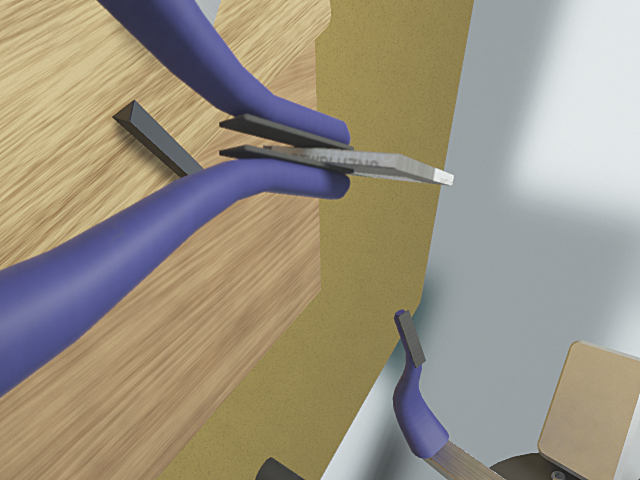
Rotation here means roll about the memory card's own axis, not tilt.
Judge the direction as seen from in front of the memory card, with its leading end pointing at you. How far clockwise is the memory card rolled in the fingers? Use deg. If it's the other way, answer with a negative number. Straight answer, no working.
-10
